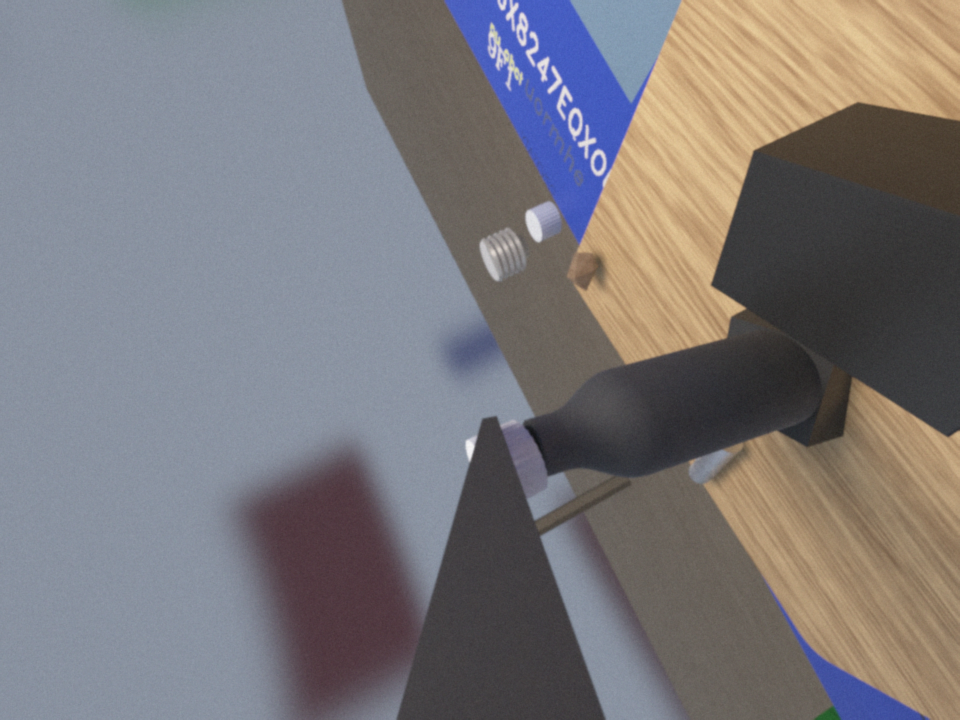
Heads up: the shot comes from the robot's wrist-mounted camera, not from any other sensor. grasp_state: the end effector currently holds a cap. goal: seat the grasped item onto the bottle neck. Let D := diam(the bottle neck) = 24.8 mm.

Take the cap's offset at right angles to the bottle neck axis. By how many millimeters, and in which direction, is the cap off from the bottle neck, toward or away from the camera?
3 mm toward the camera
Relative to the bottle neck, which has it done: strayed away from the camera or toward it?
toward
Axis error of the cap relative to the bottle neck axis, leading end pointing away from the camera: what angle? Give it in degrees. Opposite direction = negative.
2
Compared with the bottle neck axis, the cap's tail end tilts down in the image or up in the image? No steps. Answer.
down
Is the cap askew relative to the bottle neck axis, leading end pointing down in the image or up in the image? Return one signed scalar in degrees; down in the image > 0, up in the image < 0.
-8
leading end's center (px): [527, 454]
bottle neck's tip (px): [533, 448]
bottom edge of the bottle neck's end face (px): [542, 477]
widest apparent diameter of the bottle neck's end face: 59 px
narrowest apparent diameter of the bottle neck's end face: 17 px
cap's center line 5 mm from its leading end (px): [516, 459]
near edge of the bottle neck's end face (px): [541, 446]
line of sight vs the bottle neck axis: 73 deg
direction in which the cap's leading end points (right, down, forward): [0.90, -0.33, 0.29]
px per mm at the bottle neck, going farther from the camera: 0.7
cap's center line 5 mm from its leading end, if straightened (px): [516, 458]
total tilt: 8 deg
